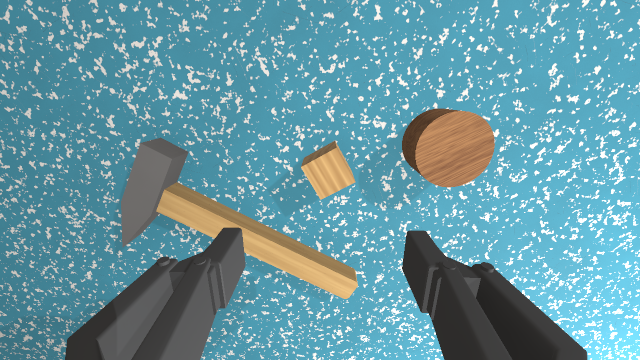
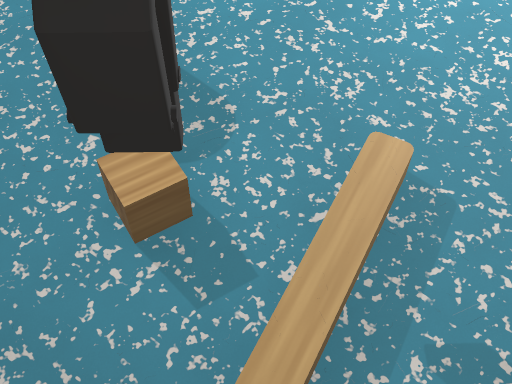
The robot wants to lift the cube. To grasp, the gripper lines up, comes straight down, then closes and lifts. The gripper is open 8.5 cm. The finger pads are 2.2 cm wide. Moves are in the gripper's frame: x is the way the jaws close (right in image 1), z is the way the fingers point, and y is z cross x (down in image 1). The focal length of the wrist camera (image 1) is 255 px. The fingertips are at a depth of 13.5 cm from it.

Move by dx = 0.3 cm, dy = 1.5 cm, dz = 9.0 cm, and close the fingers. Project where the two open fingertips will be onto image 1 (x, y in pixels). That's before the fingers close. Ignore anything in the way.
(280, 204) and (376, 205)

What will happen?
A finger catches its edge, and pushes it aside.
